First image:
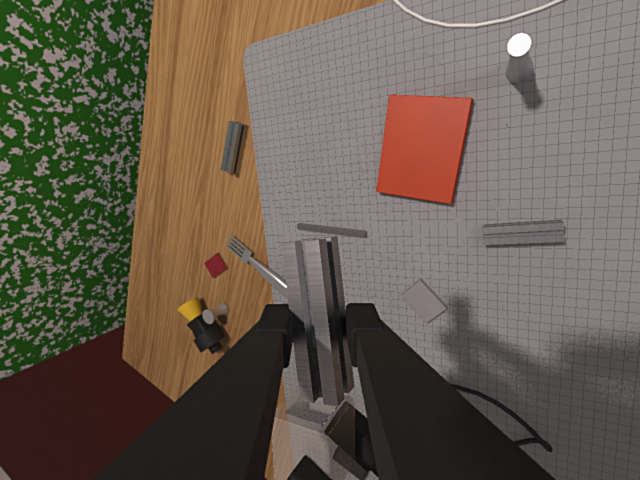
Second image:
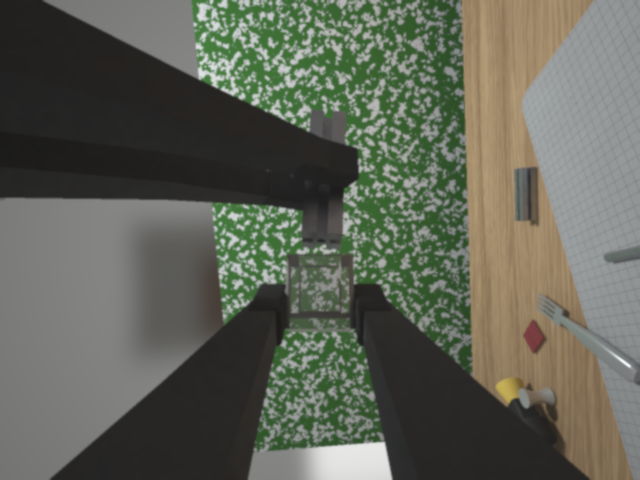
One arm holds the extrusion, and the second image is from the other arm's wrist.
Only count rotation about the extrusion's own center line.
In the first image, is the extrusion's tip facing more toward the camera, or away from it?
away

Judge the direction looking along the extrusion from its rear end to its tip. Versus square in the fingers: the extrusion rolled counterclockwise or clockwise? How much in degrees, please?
clockwise, 28 degrees
